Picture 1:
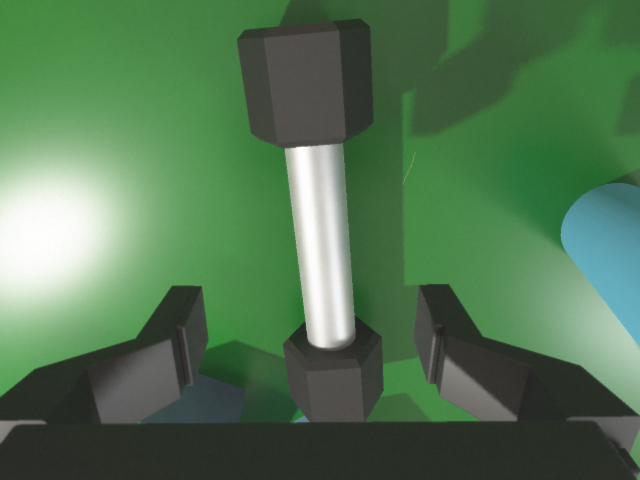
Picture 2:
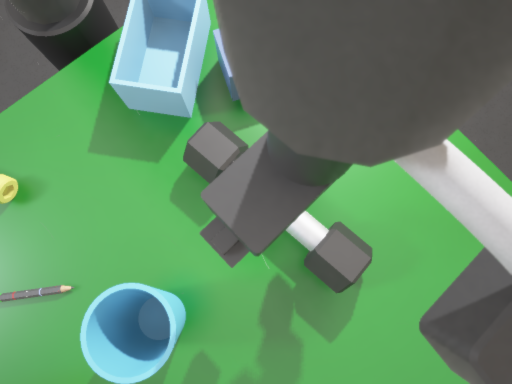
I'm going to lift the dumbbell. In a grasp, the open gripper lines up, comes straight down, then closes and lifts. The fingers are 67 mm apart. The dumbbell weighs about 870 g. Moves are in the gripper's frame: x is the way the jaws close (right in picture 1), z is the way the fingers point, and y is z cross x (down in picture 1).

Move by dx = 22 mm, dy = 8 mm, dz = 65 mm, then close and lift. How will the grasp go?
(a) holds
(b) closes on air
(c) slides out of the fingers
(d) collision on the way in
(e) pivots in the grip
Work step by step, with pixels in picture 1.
Open fingertips: (288, 245) and (435, 245)
Their height above the table: 21 mm
Way in: clear.
The fingers overlap it by 13 mm from their tips.
Width at the pads: 24 mm
Once gripped, the pads press on it head-on.
Weight: about 870 g
Center of mass: (323, 245), 1 mm horizontally from the middle of where it's gripped
The pads can hold that.
Answer: a

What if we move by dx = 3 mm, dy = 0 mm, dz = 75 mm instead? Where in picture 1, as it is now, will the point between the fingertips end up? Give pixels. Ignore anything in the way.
(319, 221)

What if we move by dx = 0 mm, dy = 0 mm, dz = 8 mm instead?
(311, 299)
